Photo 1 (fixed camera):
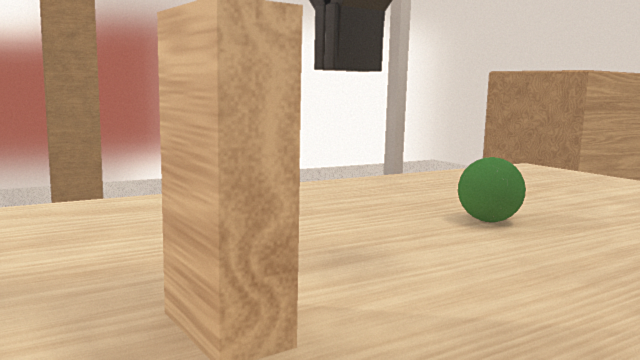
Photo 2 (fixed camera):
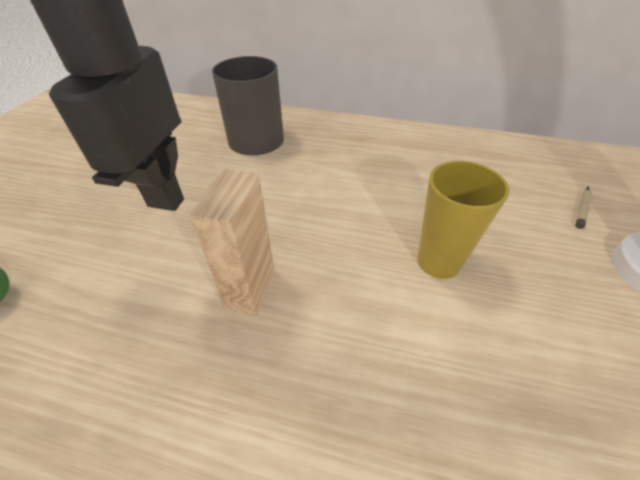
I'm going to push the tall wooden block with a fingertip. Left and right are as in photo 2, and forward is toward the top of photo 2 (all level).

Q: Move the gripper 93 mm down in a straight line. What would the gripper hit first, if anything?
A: Nothing
